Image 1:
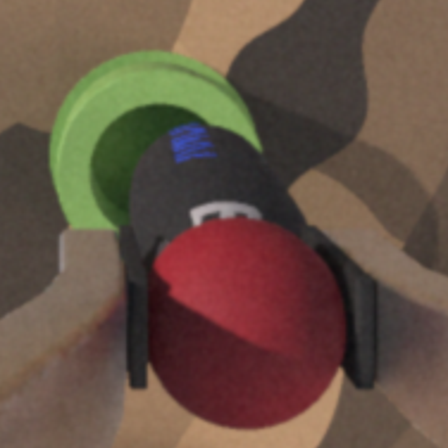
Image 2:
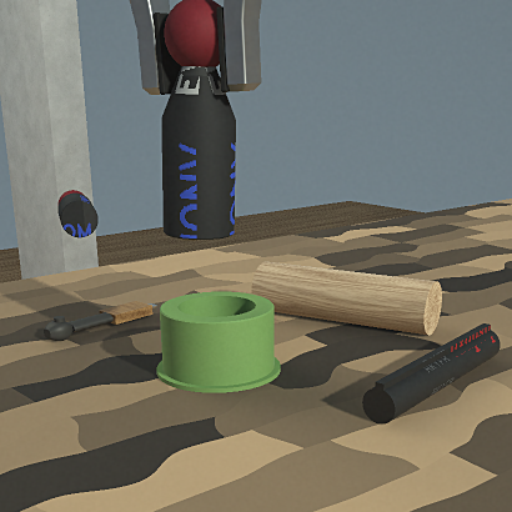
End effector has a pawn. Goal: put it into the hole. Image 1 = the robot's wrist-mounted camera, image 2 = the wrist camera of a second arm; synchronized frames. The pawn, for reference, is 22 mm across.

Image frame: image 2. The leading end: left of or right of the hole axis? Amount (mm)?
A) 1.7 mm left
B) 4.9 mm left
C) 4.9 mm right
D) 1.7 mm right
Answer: B
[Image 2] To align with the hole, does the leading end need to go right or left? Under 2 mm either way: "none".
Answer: right
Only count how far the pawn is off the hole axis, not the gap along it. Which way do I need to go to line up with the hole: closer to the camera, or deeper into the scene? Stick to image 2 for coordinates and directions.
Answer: Closer to the camera.
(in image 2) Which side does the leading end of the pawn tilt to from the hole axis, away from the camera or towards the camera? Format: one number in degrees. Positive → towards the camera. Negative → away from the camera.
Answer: -1
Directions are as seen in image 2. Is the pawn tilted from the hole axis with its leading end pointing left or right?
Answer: left
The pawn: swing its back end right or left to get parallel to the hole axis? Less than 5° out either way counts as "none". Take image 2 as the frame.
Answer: none
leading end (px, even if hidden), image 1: (202, 194)
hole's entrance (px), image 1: (159, 173)
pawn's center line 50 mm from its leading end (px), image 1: (233, 298)
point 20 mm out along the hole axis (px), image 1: (167, 197)
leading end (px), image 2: (198, 233)
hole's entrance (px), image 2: (216, 305)
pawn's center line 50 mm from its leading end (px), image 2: (198, 60)
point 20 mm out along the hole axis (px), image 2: (215, 243)
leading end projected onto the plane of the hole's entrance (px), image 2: (201, 304)
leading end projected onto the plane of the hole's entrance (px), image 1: (188, 167)
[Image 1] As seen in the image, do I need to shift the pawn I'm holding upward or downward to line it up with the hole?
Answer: downward
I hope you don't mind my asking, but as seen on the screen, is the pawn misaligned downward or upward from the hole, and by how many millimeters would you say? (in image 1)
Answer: Upward, 1.0 mm
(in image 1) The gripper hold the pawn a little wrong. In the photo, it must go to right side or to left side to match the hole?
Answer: Left side
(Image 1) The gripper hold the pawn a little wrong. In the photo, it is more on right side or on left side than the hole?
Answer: Right side
